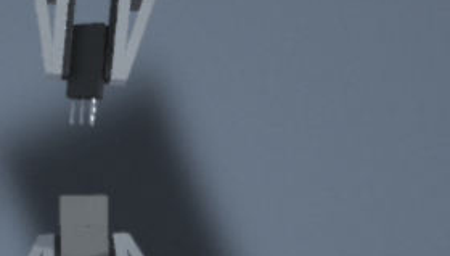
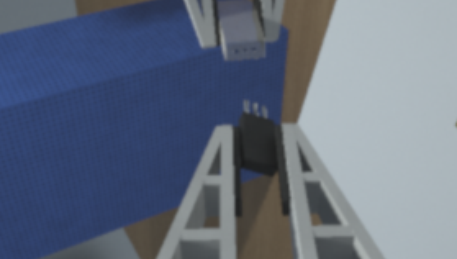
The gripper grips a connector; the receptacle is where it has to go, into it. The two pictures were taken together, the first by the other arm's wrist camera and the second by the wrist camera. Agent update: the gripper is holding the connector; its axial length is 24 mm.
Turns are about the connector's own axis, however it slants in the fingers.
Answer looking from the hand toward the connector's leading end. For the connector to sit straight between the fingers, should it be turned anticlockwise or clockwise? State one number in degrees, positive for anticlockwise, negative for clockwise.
+24
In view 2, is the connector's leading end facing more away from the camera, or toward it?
Away
